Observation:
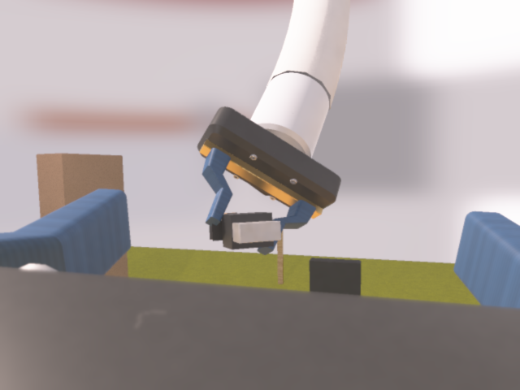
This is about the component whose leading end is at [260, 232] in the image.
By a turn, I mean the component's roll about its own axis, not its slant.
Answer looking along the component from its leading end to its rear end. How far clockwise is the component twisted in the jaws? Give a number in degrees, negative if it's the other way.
-32
